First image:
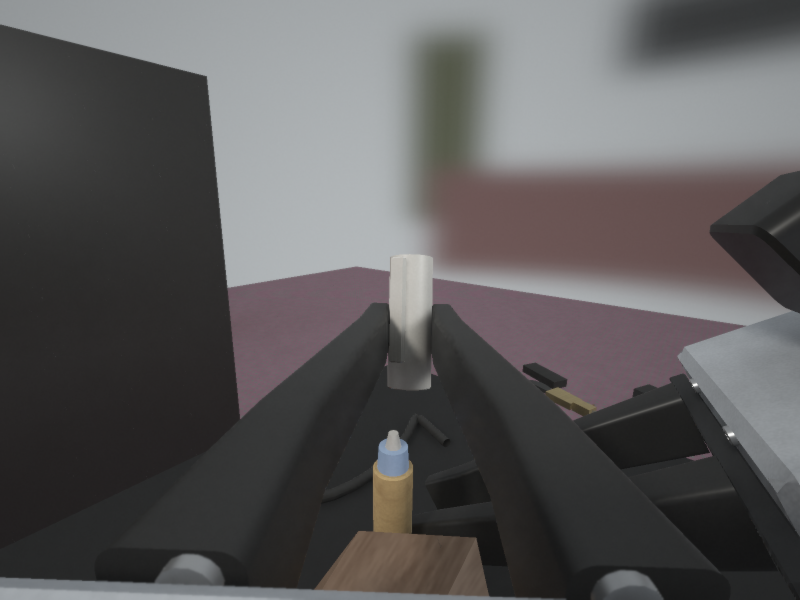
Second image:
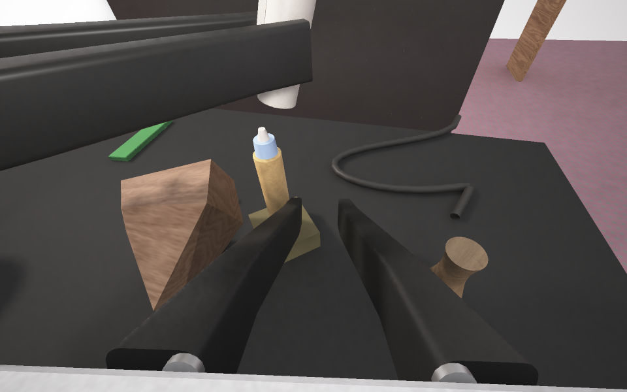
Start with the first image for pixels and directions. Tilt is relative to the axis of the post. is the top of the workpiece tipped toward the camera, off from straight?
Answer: no
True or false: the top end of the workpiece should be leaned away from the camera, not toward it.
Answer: False
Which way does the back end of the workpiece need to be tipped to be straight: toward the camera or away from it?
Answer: The back end needs to be tipped toward the camera.
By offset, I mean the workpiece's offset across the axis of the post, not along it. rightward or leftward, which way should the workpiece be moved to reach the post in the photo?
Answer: leftward
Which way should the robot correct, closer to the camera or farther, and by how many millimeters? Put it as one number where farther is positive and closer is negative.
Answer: -7.8 mm
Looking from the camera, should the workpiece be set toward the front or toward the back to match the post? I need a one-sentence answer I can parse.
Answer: It should be set toward the front.
